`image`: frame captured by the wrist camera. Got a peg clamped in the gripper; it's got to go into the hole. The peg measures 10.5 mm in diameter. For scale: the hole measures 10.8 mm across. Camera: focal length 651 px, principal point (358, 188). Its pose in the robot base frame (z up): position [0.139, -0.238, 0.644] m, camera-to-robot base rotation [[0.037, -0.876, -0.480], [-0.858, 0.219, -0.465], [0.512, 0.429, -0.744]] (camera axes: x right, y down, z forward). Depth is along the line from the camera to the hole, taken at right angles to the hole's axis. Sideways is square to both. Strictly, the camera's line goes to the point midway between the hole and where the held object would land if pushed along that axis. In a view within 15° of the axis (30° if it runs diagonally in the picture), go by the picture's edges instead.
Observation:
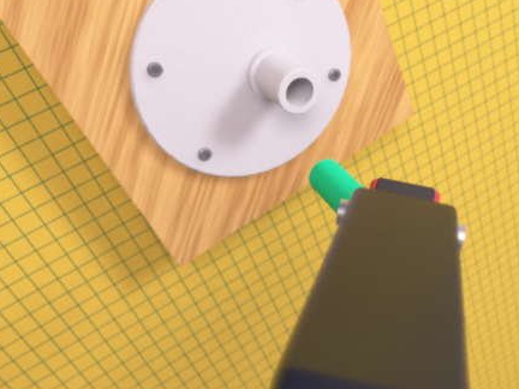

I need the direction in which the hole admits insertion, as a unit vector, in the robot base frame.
[0.00, 0.00, -1.00]

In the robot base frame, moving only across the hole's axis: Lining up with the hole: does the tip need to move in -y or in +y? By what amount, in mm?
-y, 13 mm

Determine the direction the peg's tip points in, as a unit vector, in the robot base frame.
[-0.03, -0.08, -1.00]

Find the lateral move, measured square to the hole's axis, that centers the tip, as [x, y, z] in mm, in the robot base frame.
[9.2, -13.5, 0.0]

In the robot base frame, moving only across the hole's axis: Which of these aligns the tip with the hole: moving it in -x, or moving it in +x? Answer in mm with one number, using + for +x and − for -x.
9

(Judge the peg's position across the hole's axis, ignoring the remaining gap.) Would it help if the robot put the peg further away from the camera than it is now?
Yes

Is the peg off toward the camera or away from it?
toward

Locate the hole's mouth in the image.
(299, 92)

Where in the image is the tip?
(325, 175)

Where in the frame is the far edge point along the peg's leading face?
(336, 184)

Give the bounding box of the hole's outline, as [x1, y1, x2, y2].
[285, 77, 313, 106]

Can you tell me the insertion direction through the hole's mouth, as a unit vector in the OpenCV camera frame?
[-0.51, -0.43, 0.74]

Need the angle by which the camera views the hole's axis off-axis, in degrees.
33 deg

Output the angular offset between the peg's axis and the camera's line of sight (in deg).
34 deg

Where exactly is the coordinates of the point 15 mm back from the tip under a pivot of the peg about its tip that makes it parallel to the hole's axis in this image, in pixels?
(350, 197)

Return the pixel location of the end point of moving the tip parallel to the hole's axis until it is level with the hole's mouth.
(265, 123)
